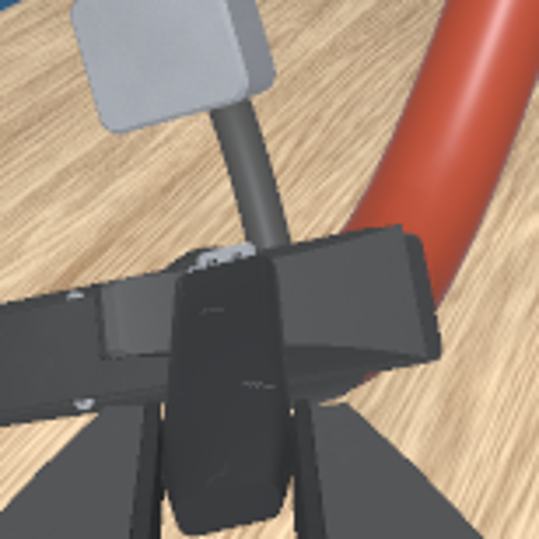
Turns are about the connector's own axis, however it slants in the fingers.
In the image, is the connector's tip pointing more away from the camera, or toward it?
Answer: Away

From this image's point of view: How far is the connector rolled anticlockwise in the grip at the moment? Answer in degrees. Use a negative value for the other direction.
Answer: 16
